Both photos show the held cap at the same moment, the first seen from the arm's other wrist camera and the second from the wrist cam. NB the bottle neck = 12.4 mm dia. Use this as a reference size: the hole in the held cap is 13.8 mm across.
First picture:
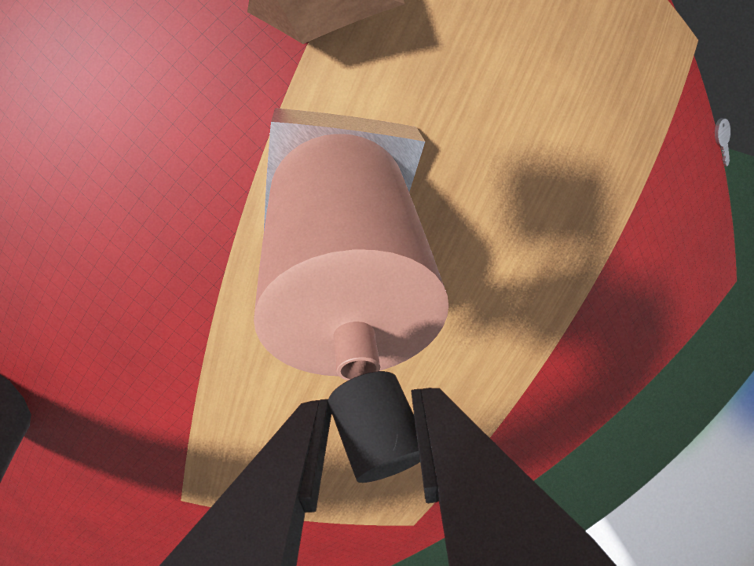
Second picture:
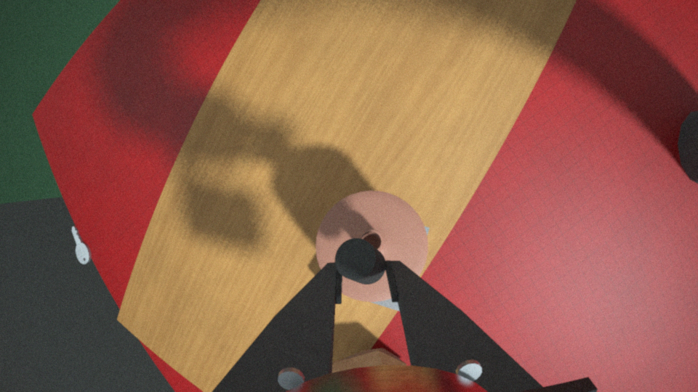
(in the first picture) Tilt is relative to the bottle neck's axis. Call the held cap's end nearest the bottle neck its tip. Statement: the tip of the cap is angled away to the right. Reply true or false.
false
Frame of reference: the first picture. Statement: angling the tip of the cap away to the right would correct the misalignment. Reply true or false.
true
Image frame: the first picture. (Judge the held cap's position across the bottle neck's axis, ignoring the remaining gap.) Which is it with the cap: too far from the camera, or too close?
Too close to the camera, 12.8 mm.
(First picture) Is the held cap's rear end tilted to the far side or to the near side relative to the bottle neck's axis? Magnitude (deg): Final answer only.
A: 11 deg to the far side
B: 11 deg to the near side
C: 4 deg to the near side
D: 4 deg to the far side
D
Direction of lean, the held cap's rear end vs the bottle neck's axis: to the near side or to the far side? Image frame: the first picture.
Far side
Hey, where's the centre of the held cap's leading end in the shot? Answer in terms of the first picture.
[362, 390]
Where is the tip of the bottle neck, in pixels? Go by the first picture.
[358, 370]
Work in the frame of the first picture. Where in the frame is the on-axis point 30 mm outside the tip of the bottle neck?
[372, 472]
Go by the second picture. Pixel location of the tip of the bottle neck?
[370, 241]
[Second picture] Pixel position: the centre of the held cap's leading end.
[367, 265]
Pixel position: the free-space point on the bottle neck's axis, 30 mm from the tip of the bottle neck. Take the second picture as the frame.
[368, 232]
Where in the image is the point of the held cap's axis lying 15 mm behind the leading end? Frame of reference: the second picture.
[358, 260]
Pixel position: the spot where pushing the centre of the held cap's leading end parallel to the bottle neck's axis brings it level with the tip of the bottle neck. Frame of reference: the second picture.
[368, 267]
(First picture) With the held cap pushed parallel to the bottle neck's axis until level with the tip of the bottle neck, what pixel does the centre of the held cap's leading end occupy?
[356, 344]
